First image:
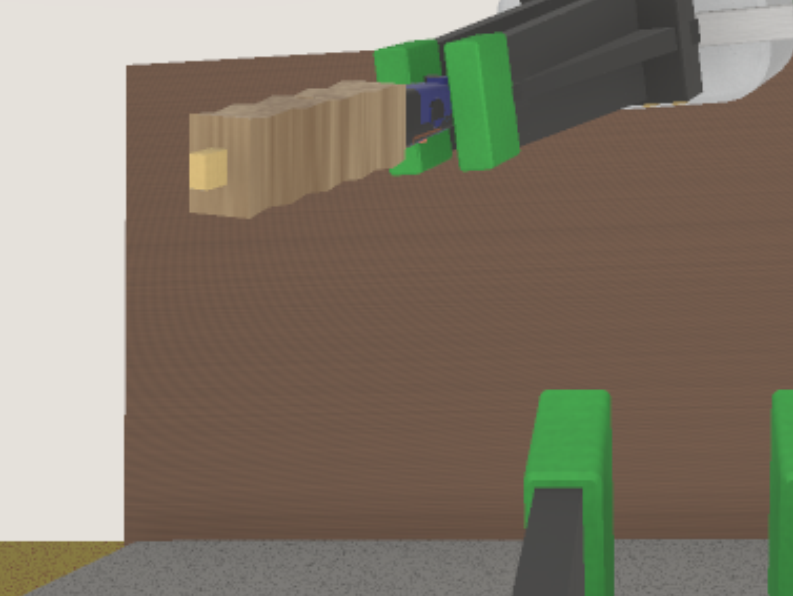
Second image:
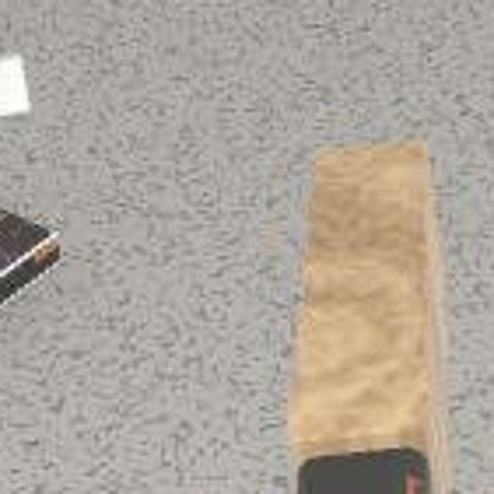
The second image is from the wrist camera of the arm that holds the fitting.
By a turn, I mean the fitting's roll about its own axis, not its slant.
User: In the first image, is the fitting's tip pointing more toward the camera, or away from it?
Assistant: toward
